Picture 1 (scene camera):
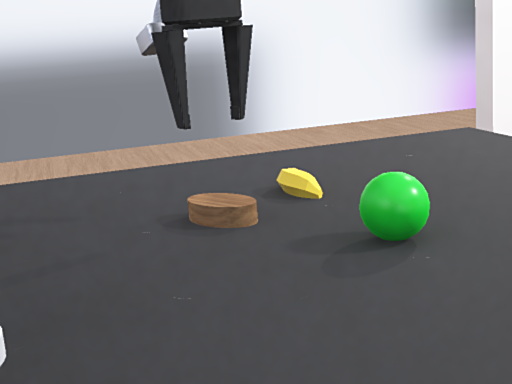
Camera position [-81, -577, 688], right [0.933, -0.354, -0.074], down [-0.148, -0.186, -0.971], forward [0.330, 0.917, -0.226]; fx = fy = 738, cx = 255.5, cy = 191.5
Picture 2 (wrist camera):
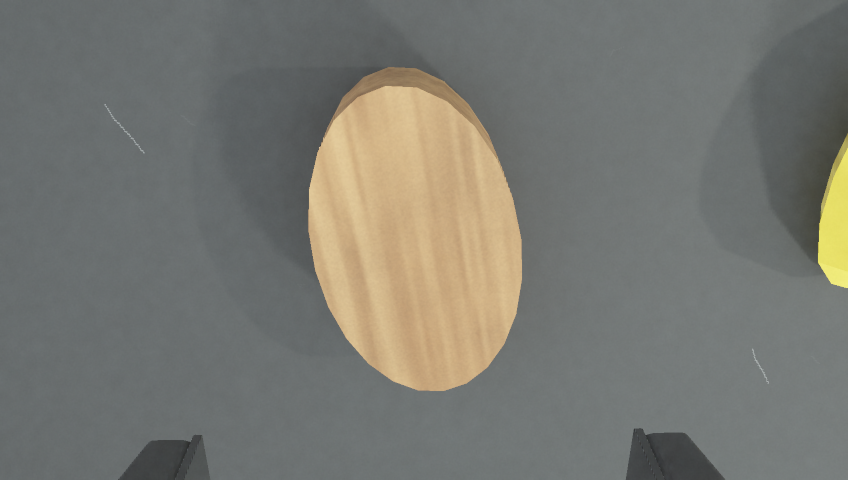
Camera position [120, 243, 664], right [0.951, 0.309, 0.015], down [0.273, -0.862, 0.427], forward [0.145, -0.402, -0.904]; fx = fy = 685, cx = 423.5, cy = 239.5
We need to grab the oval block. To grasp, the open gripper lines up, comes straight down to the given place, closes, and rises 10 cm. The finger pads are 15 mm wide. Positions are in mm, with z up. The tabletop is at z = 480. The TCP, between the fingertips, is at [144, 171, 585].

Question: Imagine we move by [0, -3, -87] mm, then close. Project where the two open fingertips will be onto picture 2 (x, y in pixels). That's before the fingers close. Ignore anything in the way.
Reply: [295, 242] and [531, 239]

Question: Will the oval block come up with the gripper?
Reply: Yes.
